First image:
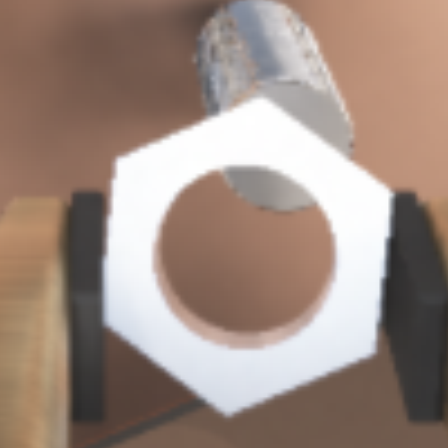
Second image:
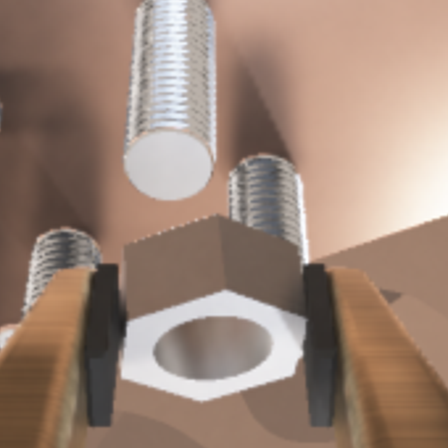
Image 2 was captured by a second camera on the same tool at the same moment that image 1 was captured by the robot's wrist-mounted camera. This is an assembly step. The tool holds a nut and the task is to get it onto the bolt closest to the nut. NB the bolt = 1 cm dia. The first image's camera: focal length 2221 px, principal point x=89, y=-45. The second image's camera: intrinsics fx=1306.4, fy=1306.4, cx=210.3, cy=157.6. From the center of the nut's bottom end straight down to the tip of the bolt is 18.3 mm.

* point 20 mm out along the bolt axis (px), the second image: x=164, y=295
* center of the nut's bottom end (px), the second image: x=205, y=271
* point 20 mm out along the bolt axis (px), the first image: x=312, y=232
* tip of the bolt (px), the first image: x=284, y=147
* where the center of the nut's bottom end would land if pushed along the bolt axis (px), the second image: x=205, y=155
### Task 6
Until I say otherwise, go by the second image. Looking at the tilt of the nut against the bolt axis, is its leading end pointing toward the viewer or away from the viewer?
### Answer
toward
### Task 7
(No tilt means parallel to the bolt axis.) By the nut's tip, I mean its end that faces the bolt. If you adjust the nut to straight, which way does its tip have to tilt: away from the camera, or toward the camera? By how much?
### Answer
Away from the camera, 13 degrees
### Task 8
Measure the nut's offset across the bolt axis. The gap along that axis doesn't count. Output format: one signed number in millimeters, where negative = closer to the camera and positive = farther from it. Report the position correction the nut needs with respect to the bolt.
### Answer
1.5
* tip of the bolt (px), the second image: x=169, y=166
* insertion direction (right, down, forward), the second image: [0.00, -0.60, 0.80]
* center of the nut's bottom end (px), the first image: x=246, y=245
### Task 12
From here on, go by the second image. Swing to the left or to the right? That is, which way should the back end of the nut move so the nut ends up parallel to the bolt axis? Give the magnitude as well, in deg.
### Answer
5° left
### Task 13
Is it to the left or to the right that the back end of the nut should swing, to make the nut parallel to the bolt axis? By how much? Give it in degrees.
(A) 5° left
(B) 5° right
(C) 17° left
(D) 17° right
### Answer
A
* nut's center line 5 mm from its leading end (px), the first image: x=245, y=251
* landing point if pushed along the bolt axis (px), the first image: x=229, y=167
